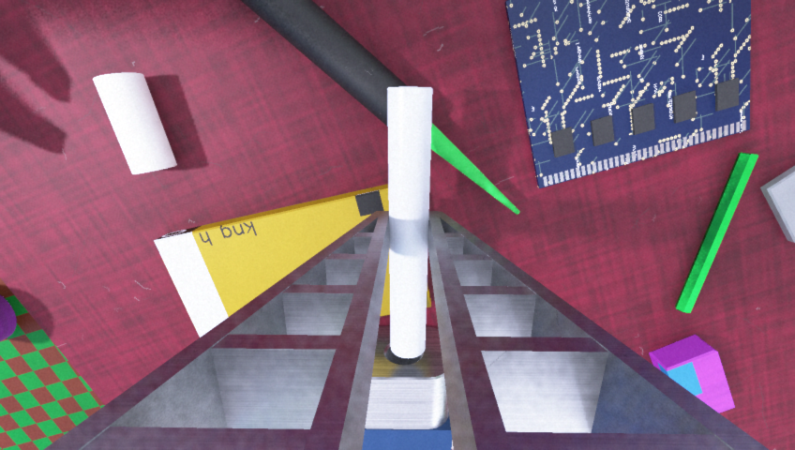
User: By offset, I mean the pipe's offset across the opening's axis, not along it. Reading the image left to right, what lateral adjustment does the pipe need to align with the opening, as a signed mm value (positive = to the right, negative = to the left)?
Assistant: -1.6 mm
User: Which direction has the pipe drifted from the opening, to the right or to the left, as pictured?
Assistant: It has drifted to the right.
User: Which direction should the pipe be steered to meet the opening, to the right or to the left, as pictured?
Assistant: It should be steered to the left.
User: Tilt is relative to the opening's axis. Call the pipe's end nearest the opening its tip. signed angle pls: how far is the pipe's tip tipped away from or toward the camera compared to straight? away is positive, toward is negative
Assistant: +2°
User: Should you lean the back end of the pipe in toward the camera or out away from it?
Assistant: away
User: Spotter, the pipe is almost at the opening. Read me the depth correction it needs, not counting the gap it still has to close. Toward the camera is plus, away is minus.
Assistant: -5.6 mm
